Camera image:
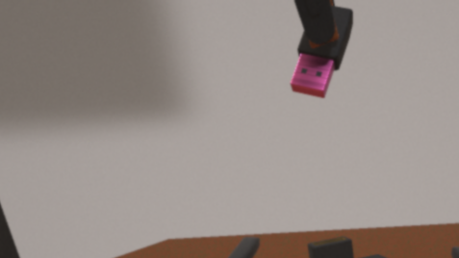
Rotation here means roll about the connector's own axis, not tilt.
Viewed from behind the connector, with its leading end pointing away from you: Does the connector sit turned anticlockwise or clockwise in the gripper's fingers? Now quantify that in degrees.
clockwise, 12 deg
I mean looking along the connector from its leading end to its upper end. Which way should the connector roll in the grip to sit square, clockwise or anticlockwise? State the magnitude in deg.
clockwise, 12 deg
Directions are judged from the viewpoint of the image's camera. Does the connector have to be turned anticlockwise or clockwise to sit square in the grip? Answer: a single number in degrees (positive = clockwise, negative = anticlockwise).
12
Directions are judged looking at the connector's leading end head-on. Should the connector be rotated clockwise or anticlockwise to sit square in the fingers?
clockwise
